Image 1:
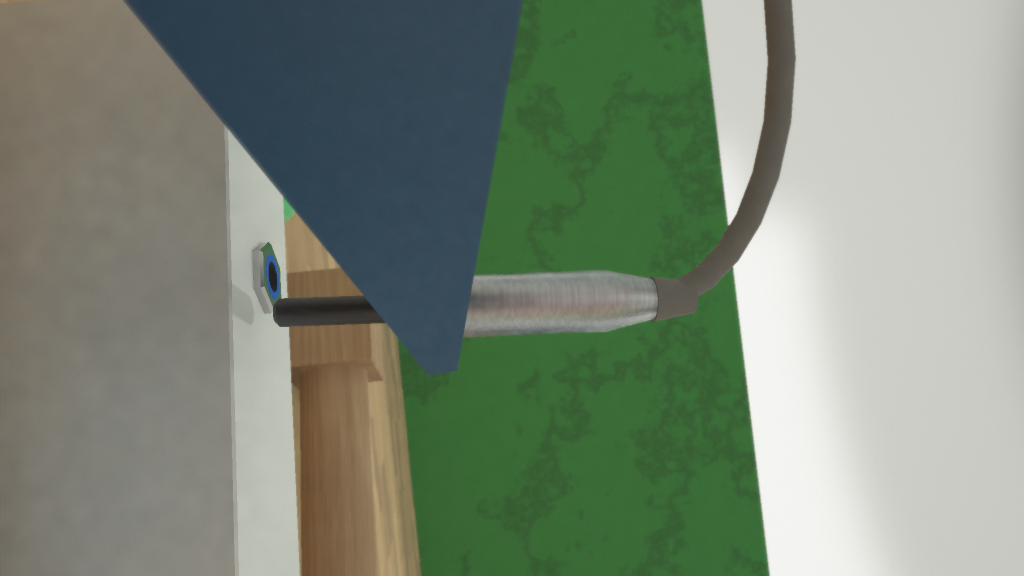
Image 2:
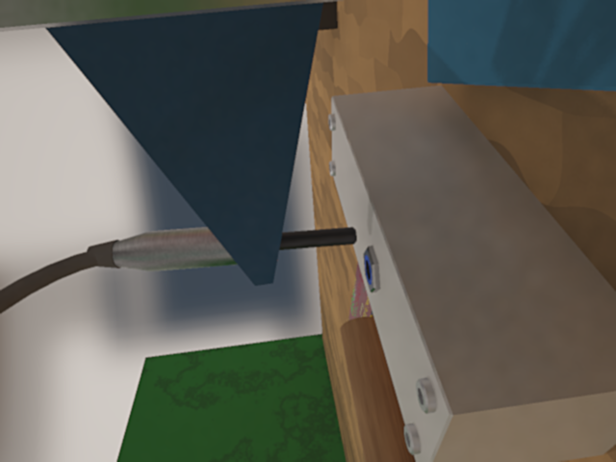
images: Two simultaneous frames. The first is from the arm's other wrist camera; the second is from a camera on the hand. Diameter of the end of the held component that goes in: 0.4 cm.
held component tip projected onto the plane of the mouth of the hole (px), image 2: (362, 234)
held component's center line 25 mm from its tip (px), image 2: (244, 244)
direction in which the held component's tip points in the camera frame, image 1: [-1.00, 0.04, -0.08]
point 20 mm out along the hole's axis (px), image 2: (277, 281)
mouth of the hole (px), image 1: (272, 276)
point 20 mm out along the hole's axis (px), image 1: (409, 263)
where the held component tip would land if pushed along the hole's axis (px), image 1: (264, 314)
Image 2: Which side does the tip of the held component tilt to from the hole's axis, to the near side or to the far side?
near side
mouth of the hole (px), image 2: (368, 270)
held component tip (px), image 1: (275, 312)
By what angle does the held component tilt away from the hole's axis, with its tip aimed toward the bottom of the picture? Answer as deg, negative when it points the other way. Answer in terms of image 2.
2.5
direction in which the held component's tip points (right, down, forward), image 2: [1.00, -0.08, 0.00]
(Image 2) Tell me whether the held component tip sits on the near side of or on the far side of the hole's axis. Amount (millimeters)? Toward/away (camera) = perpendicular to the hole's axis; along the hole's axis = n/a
1 mm to the far side
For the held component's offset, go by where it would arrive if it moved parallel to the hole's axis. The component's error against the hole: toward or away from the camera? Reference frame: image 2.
Away
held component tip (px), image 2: (356, 235)
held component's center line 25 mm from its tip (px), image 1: (456, 306)
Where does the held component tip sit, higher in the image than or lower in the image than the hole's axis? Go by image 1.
lower
